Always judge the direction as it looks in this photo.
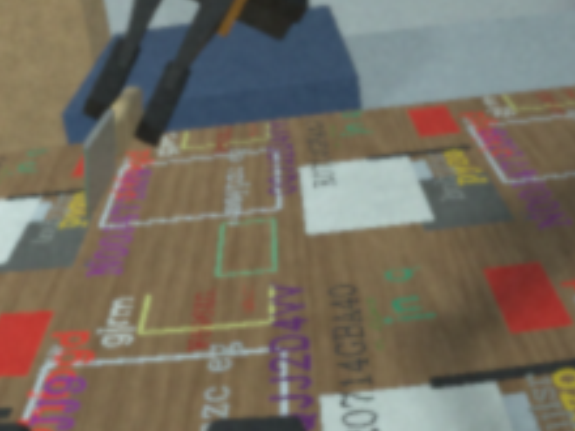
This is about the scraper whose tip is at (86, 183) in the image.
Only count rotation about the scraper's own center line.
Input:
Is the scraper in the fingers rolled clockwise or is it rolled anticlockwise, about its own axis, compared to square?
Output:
anticlockwise
